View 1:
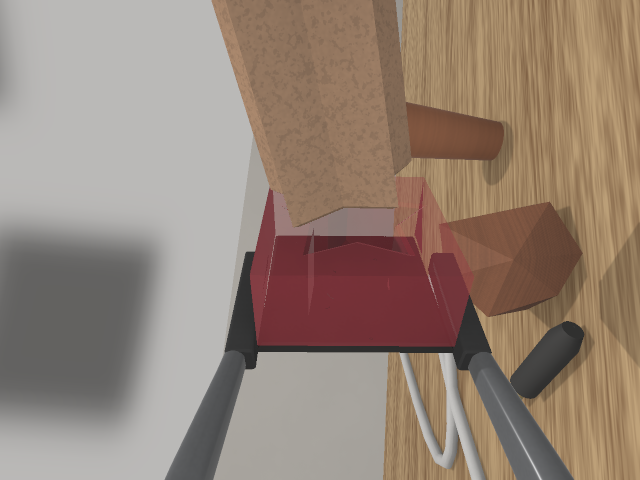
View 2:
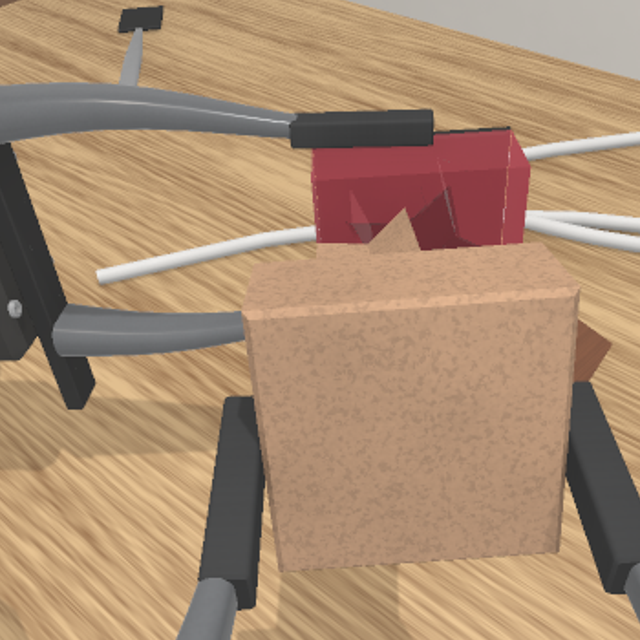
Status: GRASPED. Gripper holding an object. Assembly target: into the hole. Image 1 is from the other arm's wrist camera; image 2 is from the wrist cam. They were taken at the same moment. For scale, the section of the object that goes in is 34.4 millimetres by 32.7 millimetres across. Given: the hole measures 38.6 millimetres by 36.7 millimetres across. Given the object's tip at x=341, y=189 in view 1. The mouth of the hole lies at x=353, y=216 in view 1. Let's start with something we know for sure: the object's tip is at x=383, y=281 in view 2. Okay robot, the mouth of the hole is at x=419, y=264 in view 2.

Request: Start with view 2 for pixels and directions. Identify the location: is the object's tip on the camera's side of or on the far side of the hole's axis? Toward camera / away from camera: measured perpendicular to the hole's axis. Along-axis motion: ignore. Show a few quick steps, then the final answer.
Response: View 2: tip at x=383, y=281, hole at x=419, y=264
View 1: tip at x=341, y=189, hole at x=353, y=216
Let g be the gap along the axis, d the offset away from view 2's camera, and s the offset to the right in view 2
s ≈ -9.4 mm
In view 2 it looks 1.9 mm out along the axis: 0.53 g + 0.85 d + 0.04 s = 1.9
In view 1 it looks 6.0 mm out along the axis: 0.86 g + 0.12 d + 0.49 s = 6.0
Solving: g = 13.1 mm, d = -5.5 mm
=> camera's side
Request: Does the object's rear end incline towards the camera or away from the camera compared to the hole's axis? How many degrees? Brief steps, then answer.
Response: If it were straight, the object would be seen about 33° from end-on
It's seen about 20° from end-on
Its rear end leans 33 - 20 = 13° towards the camera, so its tip points away from the camera
=> 13° towards
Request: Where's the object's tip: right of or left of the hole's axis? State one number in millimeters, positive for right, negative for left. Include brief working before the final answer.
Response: Tip at x=383, y=281, hole at x=419, y=264
Gap along the axis ≈ 13.0 mm
Pushed straight in, it lands at x=379, y=252
Its miss has a component of 37.8 px left
Scale that way ≈ 4.02 px/mm
Offset = 37.8 / 4.02 = 9.4 mm
=> -9.4
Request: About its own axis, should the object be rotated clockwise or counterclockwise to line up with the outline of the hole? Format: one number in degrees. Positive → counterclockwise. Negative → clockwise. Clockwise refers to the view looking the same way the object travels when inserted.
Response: -1
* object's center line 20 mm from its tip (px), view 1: x=323, y=102
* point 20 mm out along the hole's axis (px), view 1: x=358, y=144
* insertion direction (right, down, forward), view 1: [-0.01, 0.83, 0.55]
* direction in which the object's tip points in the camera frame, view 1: [0.21, 0.82, 0.53]
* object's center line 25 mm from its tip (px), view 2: x=391, y=322
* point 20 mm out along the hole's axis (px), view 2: x=428, y=310
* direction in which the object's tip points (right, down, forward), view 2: [-0.02, -0.46, 0.89]
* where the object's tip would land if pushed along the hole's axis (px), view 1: x=339, y=236
